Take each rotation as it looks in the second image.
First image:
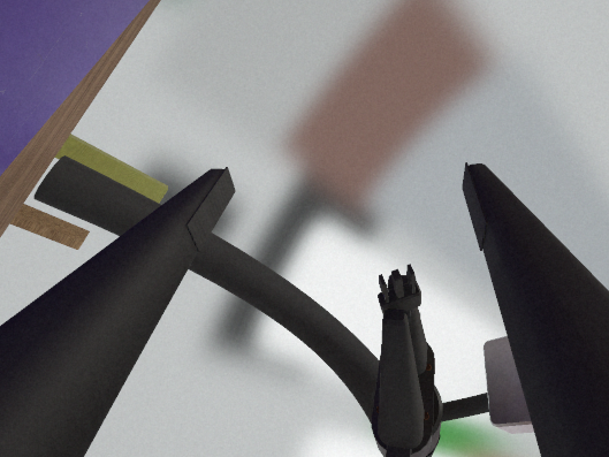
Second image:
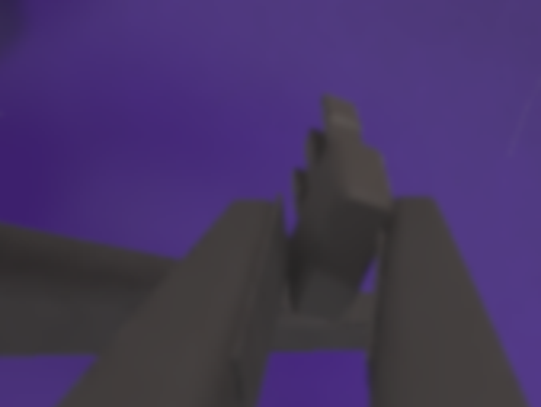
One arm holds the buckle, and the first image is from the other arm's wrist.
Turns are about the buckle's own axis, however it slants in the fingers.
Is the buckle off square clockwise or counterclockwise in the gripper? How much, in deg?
26° clockwise
